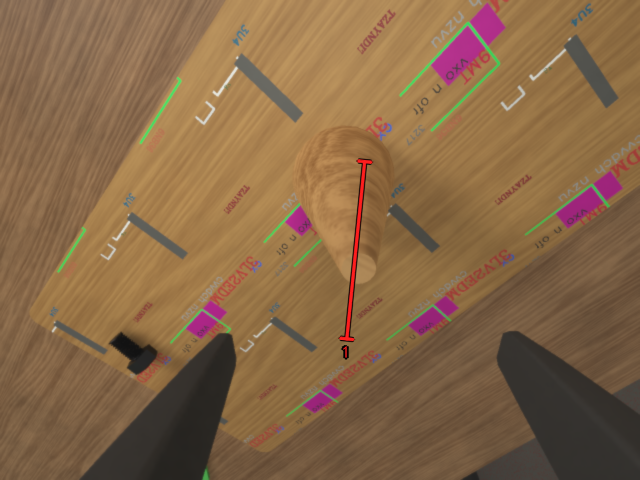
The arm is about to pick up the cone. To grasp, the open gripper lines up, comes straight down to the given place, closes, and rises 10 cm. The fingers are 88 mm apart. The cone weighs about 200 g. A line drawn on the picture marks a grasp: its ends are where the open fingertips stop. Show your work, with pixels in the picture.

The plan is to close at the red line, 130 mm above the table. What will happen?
Open fingertips: [346, 338] and [364, 161]
Way in: clear.
The fingers overlap it by 20 mm from their tips.
Width at the pads: 22 mm
Once gripped, the pads press on it about 15° from head-on.
Weight: about 200 g
Center of mass: [345, 193], 1 mm horizontally from the middle of where it's gripped
The pads can hold that.
Answer: It's held firmly, and lifts cleanly.
